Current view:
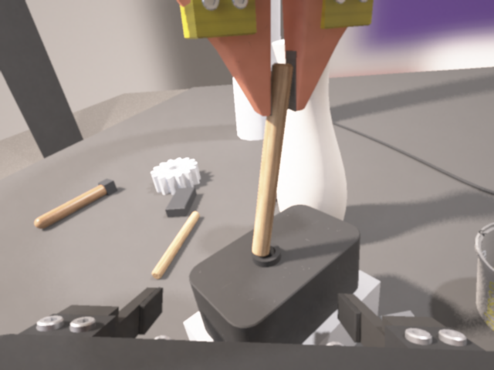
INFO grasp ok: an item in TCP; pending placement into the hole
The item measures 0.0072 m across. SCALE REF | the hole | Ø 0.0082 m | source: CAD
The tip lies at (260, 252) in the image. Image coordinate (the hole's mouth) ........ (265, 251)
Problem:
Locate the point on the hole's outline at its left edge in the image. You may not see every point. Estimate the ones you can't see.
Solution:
(256, 252)
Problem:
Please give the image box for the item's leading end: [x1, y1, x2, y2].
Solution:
[254, 249, 266, 256]
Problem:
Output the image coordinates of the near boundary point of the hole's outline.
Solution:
(266, 258)
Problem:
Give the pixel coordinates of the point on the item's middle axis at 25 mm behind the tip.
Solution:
(266, 199)
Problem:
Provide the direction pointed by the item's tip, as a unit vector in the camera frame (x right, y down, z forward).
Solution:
[-0.08, 0.92, 0.38]
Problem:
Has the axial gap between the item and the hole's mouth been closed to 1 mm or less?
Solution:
yes
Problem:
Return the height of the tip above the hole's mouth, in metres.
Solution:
0.001
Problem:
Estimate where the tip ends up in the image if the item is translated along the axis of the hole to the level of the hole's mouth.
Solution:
(260, 254)
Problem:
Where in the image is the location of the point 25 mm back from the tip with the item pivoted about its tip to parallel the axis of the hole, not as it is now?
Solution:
(252, 202)
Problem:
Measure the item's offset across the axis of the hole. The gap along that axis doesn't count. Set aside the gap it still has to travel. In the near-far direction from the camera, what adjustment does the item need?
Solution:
Move it farther from the camera.
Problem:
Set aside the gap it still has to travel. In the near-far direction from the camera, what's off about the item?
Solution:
It's too near the camera.
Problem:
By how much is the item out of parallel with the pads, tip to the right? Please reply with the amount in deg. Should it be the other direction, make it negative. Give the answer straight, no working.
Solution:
-9
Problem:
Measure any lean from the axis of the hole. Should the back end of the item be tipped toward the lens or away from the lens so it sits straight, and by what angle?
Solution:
Toward the lens, 6°
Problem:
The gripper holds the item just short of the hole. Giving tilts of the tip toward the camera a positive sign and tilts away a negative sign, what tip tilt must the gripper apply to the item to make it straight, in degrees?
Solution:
-6°
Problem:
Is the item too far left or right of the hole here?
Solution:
left
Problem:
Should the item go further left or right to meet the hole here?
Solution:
right
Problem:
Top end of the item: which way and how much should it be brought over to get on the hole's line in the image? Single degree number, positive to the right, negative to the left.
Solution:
-13°
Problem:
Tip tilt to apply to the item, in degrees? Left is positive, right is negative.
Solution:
-13°
